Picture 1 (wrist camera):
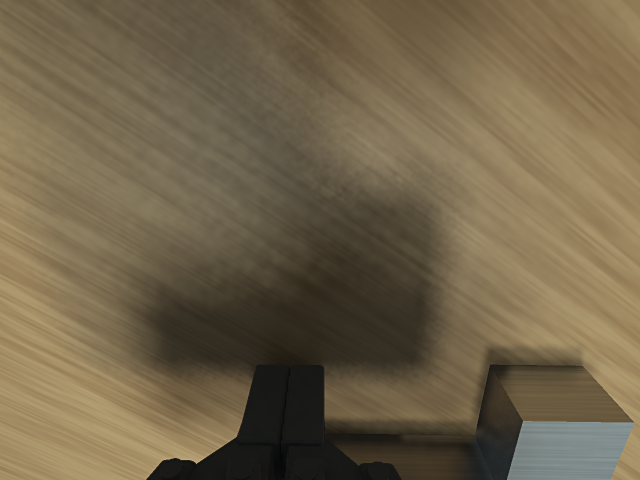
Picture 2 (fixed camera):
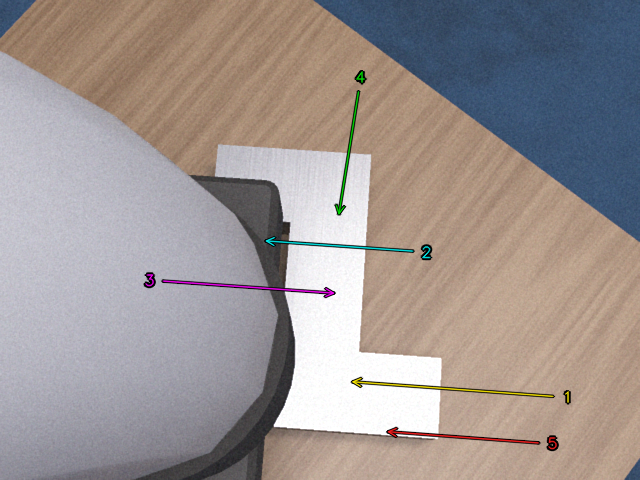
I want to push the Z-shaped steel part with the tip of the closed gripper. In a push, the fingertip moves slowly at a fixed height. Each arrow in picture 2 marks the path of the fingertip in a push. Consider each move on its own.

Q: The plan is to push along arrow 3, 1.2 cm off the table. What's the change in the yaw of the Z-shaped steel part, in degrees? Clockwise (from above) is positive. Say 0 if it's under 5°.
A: 0

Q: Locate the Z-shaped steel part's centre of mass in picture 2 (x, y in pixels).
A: (324, 291)

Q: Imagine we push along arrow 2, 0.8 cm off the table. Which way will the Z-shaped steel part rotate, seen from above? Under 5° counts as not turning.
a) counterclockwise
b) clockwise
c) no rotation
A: a
